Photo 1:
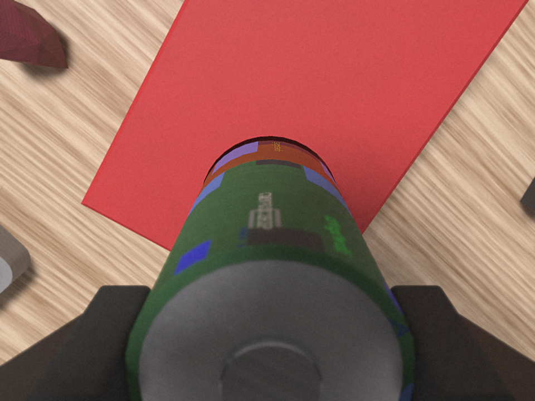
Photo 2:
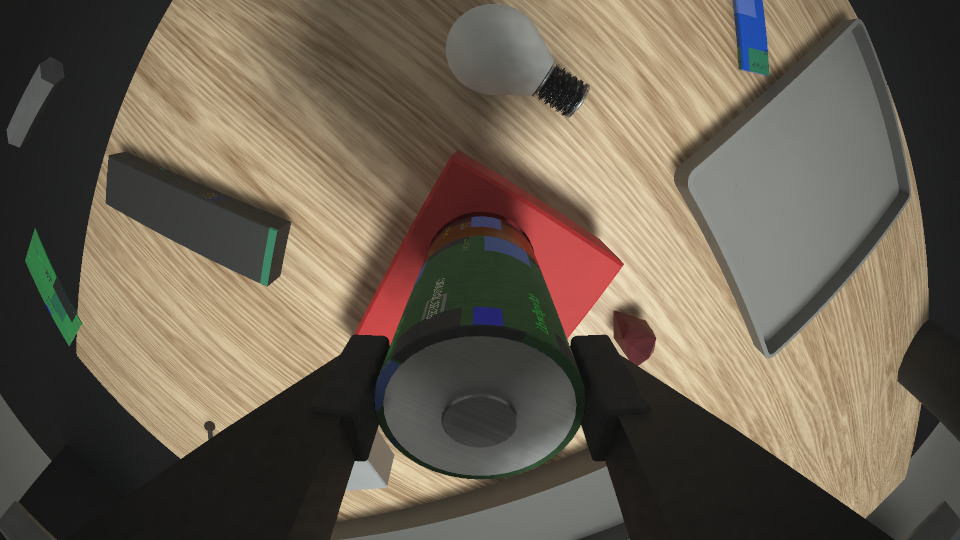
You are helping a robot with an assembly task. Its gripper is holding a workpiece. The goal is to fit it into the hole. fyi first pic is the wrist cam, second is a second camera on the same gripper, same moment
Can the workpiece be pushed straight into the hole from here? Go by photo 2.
Yes. It's lined up and straight, so guide it straight in.
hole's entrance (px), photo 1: [269, 204]
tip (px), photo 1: [269, 209]
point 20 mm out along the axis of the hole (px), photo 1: [269, 234]
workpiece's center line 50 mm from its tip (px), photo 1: [270, 327]
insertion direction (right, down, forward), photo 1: [0.00, -0.30, 0.95]
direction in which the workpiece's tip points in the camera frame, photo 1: [0.00, -0.30, 0.95]
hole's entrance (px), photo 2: [480, 265]
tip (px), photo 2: [480, 270]
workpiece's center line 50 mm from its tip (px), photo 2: [480, 375]
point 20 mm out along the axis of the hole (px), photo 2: [480, 293]
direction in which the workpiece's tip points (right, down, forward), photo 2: [0.00, -0.37, 0.93]
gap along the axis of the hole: 4.1 mm
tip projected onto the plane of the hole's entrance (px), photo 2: [480, 265]
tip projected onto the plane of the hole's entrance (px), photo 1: [269, 204]
